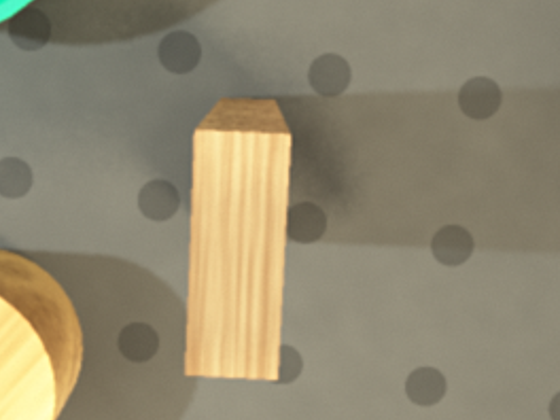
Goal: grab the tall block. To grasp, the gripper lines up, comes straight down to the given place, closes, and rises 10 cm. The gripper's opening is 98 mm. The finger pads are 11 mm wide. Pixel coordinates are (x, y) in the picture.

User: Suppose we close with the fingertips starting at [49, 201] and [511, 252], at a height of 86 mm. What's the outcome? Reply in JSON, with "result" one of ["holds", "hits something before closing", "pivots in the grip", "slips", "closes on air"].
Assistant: {"result": "holds"}
